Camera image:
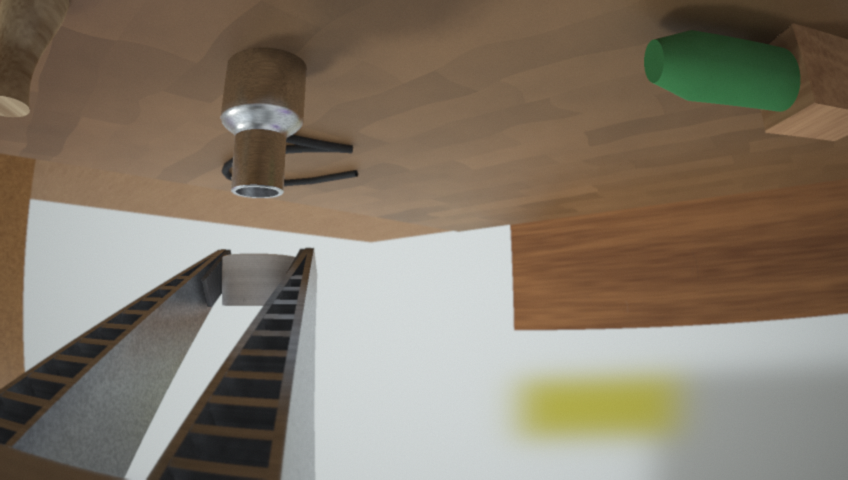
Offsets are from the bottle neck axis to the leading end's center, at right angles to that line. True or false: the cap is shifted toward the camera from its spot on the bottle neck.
True
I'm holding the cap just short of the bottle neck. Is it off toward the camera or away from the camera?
It's off toward the camera.
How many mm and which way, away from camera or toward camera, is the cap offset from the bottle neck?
4 mm toward the camera.
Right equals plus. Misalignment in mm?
2 mm
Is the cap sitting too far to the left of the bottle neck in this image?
No
